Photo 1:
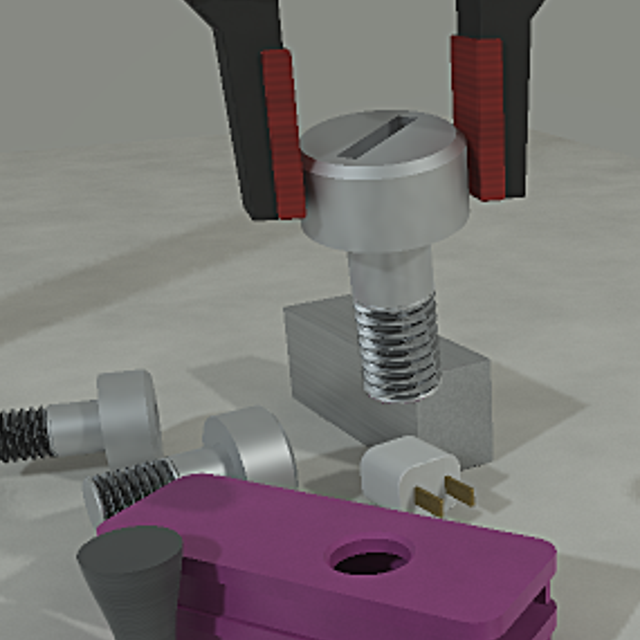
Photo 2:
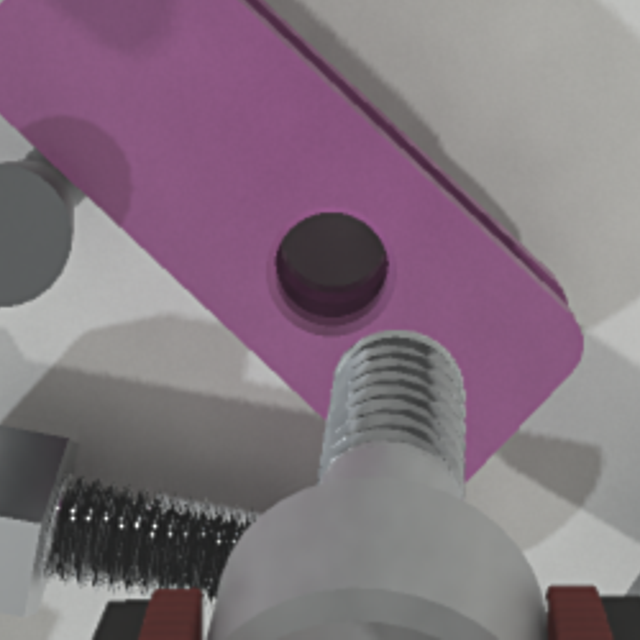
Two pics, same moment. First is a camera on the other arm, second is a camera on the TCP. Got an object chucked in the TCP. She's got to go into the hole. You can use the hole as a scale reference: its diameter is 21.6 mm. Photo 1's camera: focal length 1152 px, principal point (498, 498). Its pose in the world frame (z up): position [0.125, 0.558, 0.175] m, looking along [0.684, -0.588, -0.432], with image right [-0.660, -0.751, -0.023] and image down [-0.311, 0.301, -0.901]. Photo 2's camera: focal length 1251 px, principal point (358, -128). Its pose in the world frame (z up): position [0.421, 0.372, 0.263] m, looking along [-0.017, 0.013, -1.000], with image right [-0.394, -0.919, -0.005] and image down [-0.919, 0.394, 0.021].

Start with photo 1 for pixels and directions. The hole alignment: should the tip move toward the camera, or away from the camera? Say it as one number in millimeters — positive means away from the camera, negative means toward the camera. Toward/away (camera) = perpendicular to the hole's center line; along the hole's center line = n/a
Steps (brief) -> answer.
Photo 1: tip at (402, 384), hole at (369, 552)
Photo 2: tip at (399, 385), hole at (331, 271)
Let g be the gap along the axis, d the offset away from photo 1's camera, and s the offset to the right in photo 1
s ≈ 11.5 mm
In photo 1 it looks 40.8 mm out along the axis: 0.88 g + 0.47 d - 0.01 s = 40.8
In photo 2 it looks 15.4 mm out along the axis: 0.33 g - 0.94 d + 0.11 s = 15.4
Solving: g = 45.9 mm, d = 1.1 mm
Answer: -1.1
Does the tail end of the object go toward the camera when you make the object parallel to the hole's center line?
no
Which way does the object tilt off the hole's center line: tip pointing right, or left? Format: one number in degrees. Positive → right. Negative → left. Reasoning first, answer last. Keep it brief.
Tip at (402, 384)
50 mm back along its center line: (383, 192)
If it were straight, that would be at (389, 179)
The difference has a component of 8.0 px left
At about 4.44 px/mm, that's 8.0 / 4.44 = 1.8 mm
Its tail end leans asin(1.8 / 50) = 2° that way, so its tip points right
Answer: +2
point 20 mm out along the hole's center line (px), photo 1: (364, 483)
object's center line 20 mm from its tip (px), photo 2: (392, 476)
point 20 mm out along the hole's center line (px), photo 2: (328, 311)
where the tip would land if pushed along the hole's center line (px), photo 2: (392, 279)
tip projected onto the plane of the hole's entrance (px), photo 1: (412, 547)
